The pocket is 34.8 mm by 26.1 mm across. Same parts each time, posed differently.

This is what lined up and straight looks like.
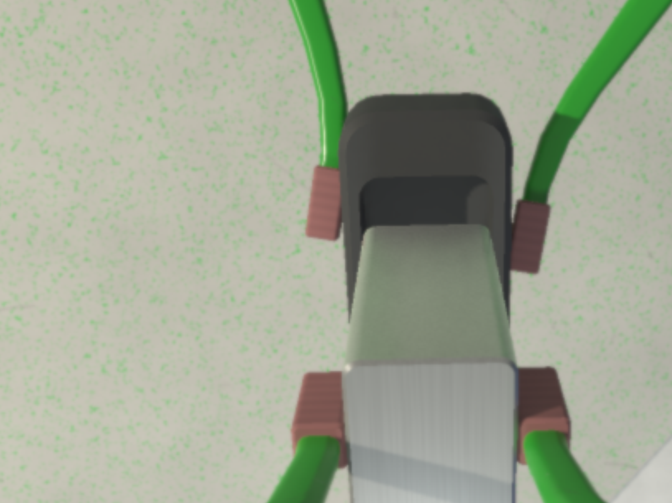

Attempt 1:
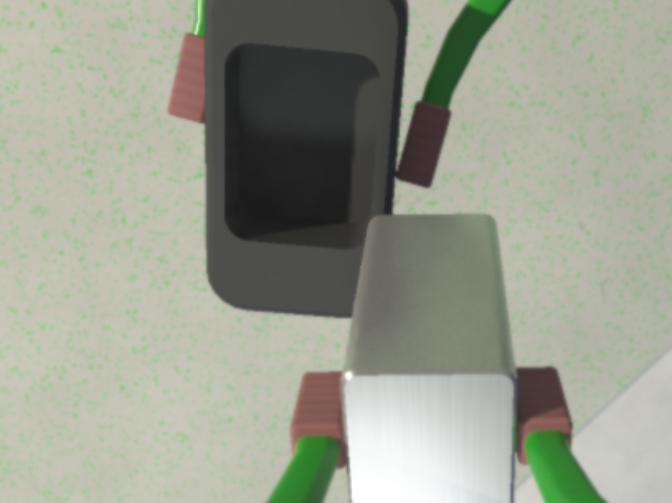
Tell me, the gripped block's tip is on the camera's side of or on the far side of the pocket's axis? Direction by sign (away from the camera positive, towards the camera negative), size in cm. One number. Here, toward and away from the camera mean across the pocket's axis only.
1.94
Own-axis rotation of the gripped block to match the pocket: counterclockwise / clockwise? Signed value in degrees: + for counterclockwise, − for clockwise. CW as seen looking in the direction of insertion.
-7
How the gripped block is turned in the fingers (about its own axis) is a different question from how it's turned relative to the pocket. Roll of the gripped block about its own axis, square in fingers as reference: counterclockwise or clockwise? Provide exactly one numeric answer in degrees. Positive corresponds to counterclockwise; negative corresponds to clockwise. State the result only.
0
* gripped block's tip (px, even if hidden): (433, 293)
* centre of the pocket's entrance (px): (300, 151)
